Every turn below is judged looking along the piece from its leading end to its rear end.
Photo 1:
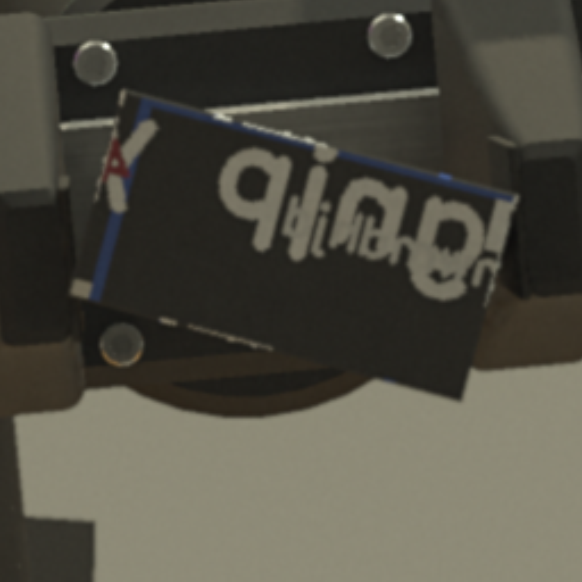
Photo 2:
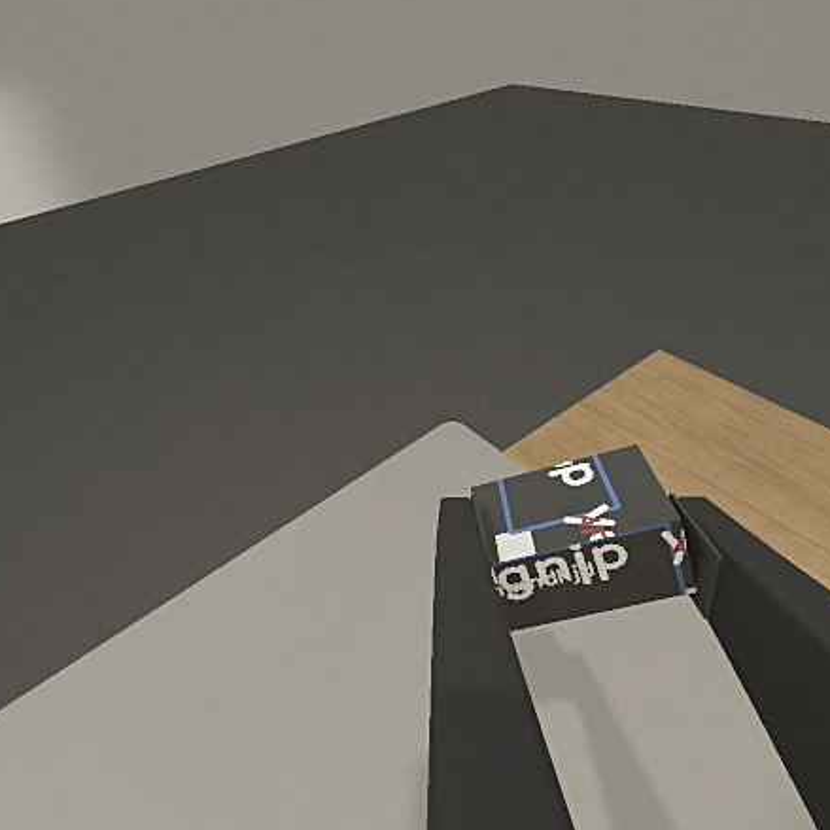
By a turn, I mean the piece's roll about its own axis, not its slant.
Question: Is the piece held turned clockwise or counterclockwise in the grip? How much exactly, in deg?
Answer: clockwise, 20.4°
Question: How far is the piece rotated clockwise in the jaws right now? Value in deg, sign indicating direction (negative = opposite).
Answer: 20.4
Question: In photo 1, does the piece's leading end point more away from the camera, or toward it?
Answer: toward
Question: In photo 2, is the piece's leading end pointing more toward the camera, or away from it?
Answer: away
